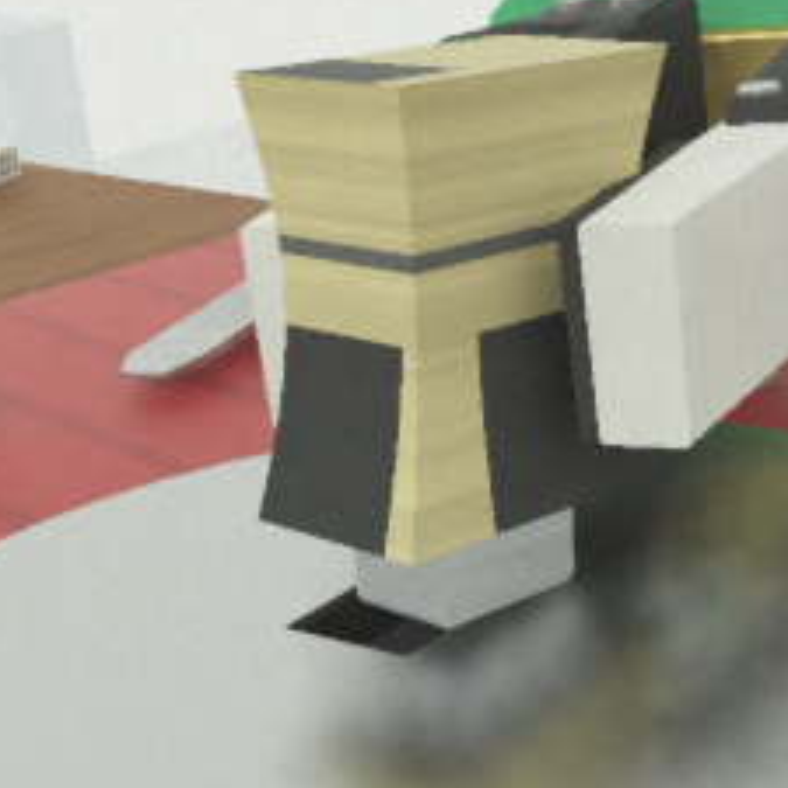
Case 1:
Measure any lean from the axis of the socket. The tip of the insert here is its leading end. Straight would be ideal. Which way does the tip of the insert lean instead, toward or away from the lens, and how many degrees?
Toward the lens, 3°
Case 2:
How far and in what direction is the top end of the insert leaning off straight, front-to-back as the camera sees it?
3° away from the camera
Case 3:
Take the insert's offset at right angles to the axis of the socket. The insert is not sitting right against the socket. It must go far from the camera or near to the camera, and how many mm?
Far from the camera, by 3.6 mm.
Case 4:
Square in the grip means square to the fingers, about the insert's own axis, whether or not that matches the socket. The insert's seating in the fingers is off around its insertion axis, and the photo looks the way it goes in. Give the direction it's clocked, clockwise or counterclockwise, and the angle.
clockwise, 17°
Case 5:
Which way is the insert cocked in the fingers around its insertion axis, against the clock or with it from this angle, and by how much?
With the clock, 17°
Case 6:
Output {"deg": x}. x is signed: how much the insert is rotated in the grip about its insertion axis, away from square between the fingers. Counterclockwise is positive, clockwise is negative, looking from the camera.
{"deg": -17}
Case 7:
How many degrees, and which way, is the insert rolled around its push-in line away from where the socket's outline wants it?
5° clockwise.
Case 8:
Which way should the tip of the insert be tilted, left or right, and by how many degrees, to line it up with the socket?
Right, 6 degrees
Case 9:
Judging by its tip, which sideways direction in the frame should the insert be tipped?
Right
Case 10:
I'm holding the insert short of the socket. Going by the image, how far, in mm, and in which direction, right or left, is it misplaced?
5.7 mm, right
